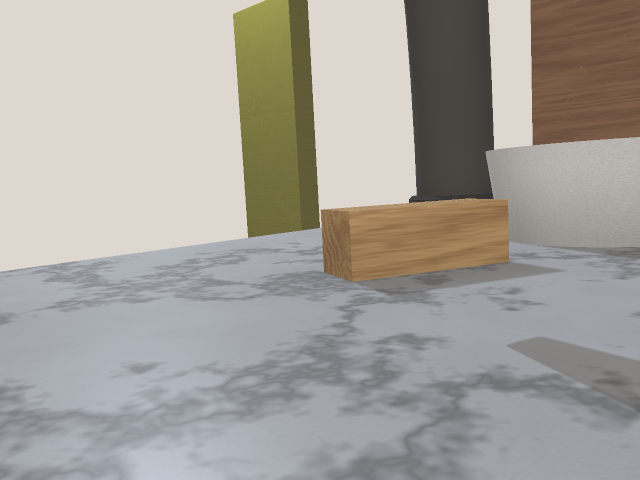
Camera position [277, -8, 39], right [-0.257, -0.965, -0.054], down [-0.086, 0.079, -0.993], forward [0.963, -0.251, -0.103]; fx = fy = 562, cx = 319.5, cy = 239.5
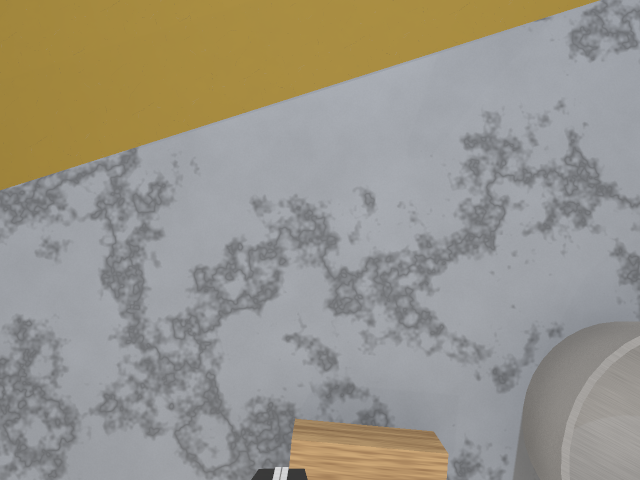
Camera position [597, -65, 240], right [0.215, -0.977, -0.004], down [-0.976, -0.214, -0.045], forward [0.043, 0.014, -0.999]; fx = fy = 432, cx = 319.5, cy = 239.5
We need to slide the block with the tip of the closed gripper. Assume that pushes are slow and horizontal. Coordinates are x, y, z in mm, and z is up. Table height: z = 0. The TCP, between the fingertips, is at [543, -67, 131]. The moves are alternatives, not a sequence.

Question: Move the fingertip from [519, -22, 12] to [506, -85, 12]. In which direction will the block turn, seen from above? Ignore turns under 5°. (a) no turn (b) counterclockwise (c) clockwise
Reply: a

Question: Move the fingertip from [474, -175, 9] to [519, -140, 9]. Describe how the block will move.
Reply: It slides, and turns counterclockwise by about 20° (seen from above).

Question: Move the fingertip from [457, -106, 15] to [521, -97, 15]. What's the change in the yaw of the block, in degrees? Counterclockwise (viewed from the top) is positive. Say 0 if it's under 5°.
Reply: -37

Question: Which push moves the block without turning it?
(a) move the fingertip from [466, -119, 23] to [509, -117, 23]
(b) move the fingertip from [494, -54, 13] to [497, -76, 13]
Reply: (b)

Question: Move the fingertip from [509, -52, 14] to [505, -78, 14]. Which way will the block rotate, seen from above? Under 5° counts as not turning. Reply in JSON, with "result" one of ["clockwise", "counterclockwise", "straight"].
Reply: {"result": "straight"}

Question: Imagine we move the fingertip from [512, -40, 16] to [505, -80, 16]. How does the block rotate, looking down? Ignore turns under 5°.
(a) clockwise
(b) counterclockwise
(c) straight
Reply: c

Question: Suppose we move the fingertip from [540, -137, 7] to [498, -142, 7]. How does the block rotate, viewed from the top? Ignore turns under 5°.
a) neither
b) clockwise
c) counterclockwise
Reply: b

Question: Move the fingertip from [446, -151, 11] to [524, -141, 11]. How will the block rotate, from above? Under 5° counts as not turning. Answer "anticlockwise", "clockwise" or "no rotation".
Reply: anticlockwise

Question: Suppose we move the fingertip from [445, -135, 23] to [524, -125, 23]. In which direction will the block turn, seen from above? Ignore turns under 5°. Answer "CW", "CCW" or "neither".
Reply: CCW

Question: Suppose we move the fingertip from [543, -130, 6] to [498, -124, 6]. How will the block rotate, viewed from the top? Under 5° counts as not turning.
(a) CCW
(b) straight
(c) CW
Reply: c

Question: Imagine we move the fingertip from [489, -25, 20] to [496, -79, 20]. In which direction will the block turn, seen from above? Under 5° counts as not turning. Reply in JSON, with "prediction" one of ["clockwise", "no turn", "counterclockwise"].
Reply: {"prediction": "no turn"}

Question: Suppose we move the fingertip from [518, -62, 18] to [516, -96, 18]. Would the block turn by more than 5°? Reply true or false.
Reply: false

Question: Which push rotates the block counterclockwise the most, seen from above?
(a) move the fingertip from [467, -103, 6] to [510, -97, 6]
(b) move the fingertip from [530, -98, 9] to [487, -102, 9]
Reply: (b)
